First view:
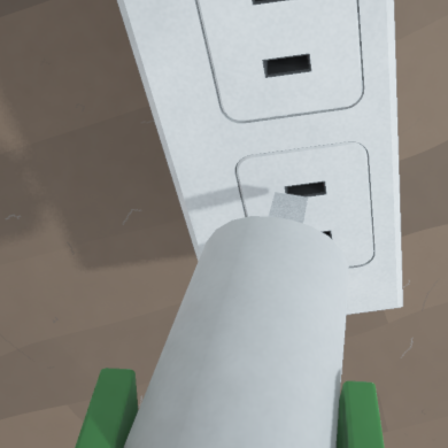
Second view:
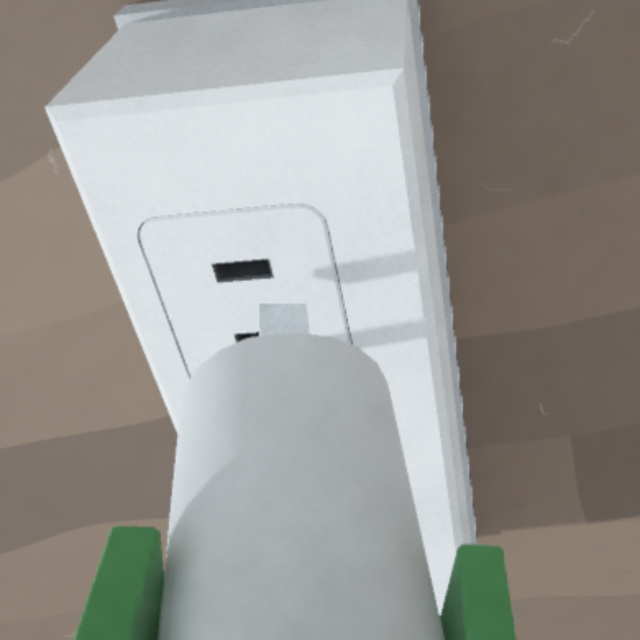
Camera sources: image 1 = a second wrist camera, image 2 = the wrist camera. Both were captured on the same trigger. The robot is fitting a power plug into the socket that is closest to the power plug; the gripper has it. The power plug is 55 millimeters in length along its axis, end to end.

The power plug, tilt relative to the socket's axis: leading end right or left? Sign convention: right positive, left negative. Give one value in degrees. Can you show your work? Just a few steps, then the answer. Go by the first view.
Leading end at [288, 222]
30 mm back along its center line: [259, 348]
If it were straight, that would be at [295, 346]
The difference has a component of 36.7 px left
At about 6.67 px/mm, that's 36.7 / 6.67 = 5.5 mm
Its rear end leans asin(5.5 / 30) = 11° that way, so its leading end points right
So: 11

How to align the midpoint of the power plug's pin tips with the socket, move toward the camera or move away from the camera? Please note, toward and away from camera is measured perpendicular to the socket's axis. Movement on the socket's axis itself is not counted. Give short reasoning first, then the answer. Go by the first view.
The first view: leading end at [288, 222], socket at [309, 215]
The second view: leading end at [281, 343], socket at [253, 306]
Let g be the gap along the axis, d the offset away from the first view's camera, and s the offset to the right in the first view
s ≈ -4.3 mm
In the first view it looks 0.8 mm out along the axis: 0.61 g + 0.79 d + 0.02 s = 0.8
In the second view it looks 3.9 mm out along the axis: 0.64 g - 0.71 d + 0.28 s = 3.9
Solving: g = 5.0 mm, d = -2.7 mm
So: Away

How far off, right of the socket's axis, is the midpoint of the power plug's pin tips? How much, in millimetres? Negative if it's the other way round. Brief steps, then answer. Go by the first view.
Leading end at [288, 222], socket at [309, 215]
Gap along the axis ≈ 5.0 mm
Pushed straight in, it lands at [287, 206]
Its miss has a component of 21.3 px left
Scale that way ≈ 4.9 px/mm
Offset = 21.3 / 4.9 = 4.3 mm
So: -4.3

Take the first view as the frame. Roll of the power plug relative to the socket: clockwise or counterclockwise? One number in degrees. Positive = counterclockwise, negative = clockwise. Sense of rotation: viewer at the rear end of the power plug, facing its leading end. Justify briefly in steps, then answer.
Across its leading end, its midline runs from [272, 219] to [304, 224]
Matched to the socket, that would run from [272, 222] to [304, 221]
So it's rolled about 14° clockwise
So: -14
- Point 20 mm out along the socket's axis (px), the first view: [317, 285]
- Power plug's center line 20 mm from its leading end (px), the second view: [287, 450]
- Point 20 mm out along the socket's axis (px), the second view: [224, 408]
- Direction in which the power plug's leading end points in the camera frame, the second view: [-0.17, -0.54, 0.83]
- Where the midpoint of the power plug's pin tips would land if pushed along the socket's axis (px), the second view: [286, 320]
